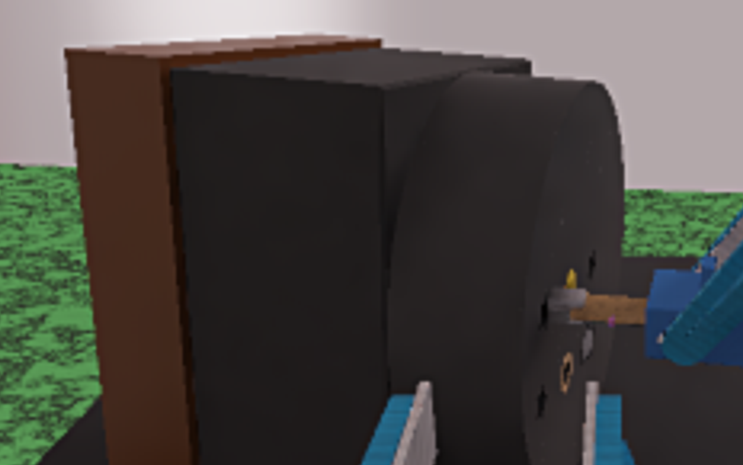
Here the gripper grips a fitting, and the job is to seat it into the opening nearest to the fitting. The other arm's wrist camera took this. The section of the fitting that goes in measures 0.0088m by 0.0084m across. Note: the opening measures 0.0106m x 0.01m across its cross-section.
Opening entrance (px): (544, 313)
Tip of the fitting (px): (550, 304)
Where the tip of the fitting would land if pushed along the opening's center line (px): (548, 304)
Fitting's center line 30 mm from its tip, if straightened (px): (666, 318)
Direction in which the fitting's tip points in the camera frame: [-0.99, -0.09, 0.13]

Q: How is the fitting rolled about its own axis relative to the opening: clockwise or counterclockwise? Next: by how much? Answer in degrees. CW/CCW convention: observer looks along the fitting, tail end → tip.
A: Hard to tell from this view: probably between 13° clockwise and 30° counterclockwise. I'd look again from closer, or from another side.

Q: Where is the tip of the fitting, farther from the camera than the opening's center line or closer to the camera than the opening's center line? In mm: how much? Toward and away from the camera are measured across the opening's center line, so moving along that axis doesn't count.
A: Unclear from this view: probably between 4.0 mm closer and 10.0 mm farther. I'd look again from closer, or from another side.
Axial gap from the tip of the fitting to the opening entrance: 0.4 mm
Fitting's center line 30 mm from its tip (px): (667, 314)

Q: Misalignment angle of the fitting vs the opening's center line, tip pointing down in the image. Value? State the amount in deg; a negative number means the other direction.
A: 2
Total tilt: 3°
